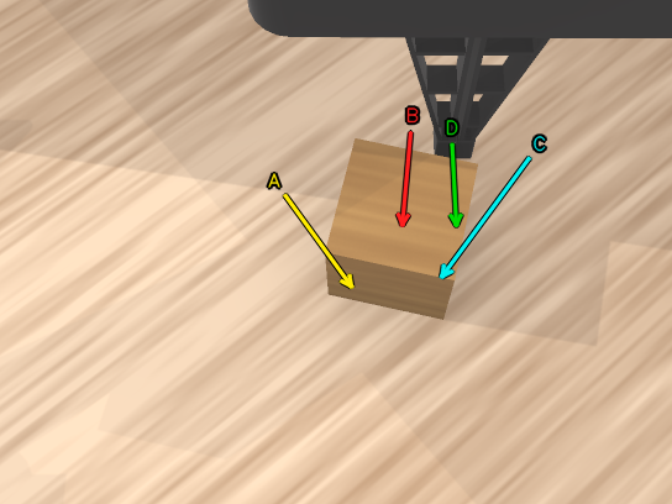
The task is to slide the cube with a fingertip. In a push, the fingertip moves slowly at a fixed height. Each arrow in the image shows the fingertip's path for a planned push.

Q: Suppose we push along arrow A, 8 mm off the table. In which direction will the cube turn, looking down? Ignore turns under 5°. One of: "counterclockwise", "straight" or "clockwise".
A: counterclockwise
